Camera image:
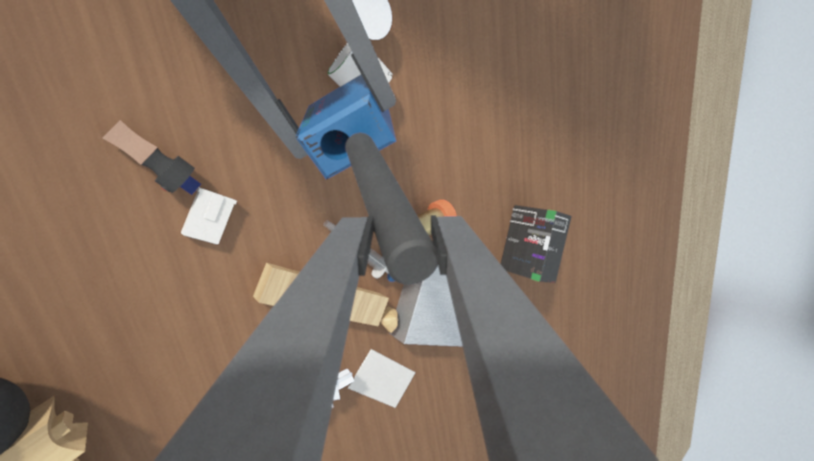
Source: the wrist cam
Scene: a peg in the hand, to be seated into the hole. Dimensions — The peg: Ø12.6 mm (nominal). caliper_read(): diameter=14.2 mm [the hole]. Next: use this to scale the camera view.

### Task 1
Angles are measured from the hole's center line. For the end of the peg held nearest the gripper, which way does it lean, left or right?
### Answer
right
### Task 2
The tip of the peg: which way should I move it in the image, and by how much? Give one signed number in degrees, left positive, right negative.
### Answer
-8°
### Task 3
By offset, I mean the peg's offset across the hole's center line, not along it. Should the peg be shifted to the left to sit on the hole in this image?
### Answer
Yes
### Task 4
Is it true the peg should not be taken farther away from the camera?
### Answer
No
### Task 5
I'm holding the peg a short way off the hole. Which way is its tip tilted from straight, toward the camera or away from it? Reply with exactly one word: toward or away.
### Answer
away
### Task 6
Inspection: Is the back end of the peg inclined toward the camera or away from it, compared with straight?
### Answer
The back end is inclined 4° toward the camera.
